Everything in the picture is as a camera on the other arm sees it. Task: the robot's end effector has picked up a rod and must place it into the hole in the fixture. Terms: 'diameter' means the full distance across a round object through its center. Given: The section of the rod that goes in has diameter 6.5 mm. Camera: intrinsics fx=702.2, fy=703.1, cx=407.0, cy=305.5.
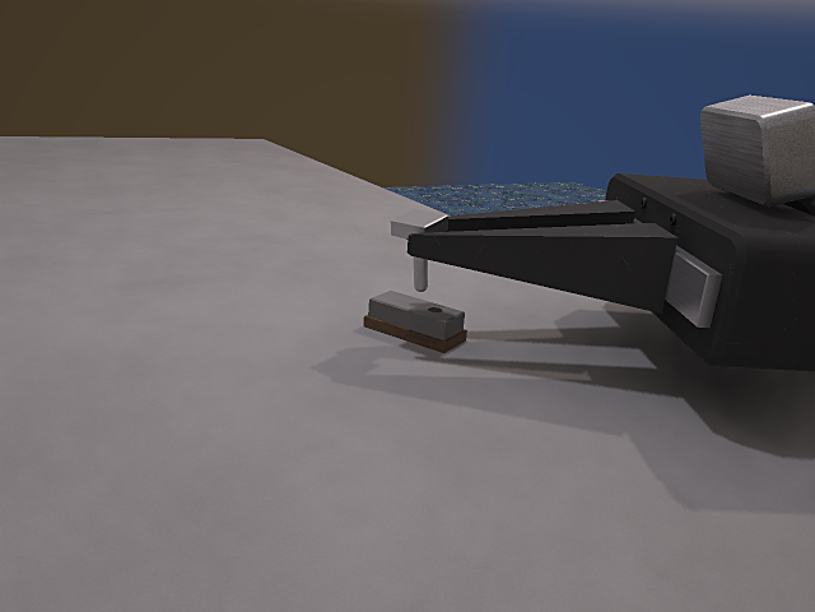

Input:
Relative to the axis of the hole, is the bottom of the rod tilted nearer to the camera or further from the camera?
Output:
further

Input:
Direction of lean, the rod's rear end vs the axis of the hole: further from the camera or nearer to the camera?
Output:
nearer

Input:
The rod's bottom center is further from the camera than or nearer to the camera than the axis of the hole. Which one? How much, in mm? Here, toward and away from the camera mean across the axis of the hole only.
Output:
nearer, 1.9 mm

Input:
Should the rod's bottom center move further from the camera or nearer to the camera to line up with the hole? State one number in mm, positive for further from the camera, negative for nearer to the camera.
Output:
1.9

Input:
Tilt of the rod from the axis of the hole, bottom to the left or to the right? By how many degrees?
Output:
right, 6 degrees

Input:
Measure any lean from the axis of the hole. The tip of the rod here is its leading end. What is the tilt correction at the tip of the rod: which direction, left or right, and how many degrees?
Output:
Left, 6°

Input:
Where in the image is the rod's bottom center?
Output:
[421, 291]

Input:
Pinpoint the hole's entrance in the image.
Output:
[435, 310]

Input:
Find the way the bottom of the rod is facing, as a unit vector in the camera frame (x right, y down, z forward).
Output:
[0.03, 0.90, 0.43]

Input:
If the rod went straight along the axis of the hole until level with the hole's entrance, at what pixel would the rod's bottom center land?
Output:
[419, 309]
